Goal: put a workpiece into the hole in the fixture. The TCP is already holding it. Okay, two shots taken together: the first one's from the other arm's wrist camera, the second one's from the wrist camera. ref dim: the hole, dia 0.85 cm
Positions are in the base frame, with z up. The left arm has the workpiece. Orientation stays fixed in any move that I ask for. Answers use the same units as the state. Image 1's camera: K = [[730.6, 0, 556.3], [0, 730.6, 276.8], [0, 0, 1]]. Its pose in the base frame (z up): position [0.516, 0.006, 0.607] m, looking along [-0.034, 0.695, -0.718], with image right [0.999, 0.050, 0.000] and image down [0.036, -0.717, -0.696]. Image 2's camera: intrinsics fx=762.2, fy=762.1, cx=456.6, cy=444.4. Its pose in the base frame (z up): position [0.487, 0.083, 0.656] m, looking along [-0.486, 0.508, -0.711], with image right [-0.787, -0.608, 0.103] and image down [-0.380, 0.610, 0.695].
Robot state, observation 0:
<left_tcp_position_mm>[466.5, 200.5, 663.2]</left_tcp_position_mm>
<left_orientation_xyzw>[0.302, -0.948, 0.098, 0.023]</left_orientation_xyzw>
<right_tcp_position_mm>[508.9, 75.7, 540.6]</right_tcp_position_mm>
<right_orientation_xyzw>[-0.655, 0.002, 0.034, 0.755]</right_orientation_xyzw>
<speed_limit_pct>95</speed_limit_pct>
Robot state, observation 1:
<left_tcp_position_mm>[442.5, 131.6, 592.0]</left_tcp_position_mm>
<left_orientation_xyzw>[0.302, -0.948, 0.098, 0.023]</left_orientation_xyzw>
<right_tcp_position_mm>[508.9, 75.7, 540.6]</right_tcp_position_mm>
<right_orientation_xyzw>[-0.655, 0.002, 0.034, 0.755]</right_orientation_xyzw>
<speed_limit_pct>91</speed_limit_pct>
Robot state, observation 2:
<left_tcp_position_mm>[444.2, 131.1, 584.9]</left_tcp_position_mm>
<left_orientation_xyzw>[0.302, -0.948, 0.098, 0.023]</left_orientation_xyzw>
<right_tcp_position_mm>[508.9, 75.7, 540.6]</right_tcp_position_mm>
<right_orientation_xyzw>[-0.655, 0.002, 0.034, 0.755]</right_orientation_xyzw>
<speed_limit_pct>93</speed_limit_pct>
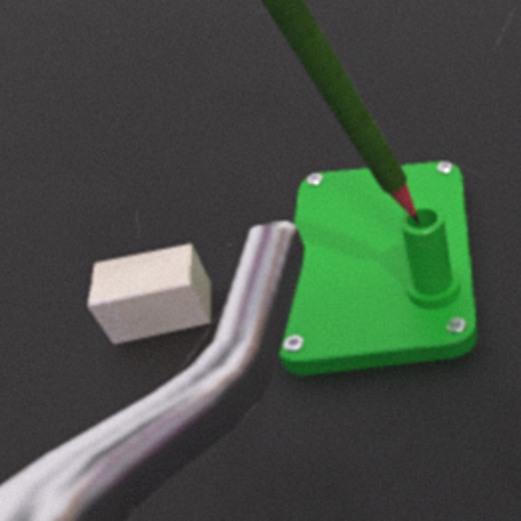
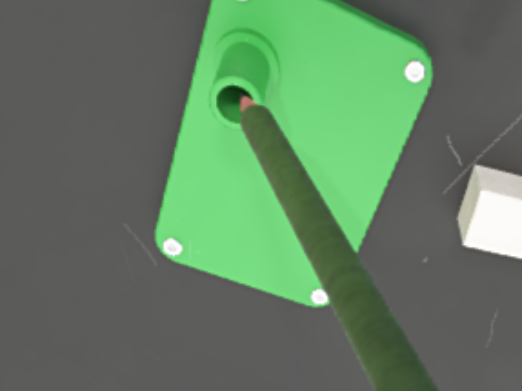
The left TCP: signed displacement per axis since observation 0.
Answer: [-22.3, -69.4, -78.3]

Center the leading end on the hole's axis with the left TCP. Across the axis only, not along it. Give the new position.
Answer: [444.4, 134.2, 584.9]

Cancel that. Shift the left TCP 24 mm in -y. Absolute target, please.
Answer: [444.2, 107.1, 584.9]
